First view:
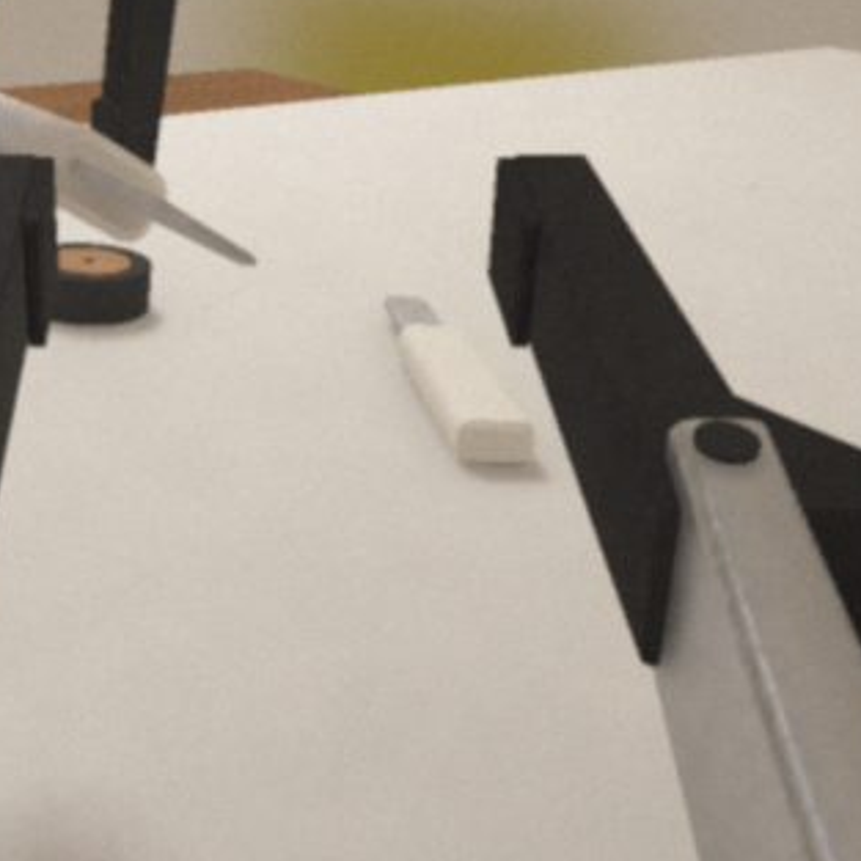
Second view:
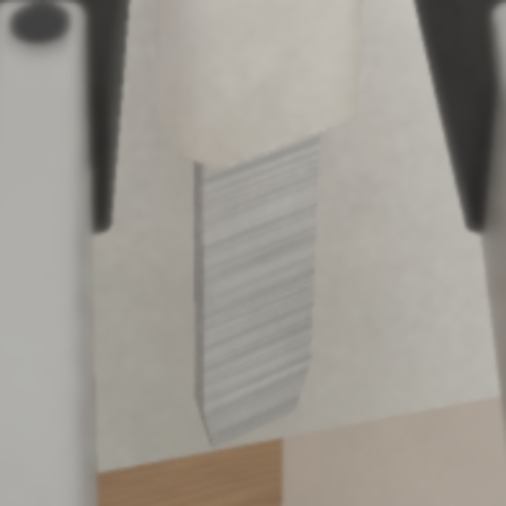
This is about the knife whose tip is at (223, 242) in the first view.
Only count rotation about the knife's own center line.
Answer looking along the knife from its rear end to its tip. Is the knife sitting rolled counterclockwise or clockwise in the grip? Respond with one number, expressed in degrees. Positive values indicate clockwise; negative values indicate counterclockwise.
-28
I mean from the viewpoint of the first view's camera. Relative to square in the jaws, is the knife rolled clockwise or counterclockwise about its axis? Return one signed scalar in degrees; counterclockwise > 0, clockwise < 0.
-28
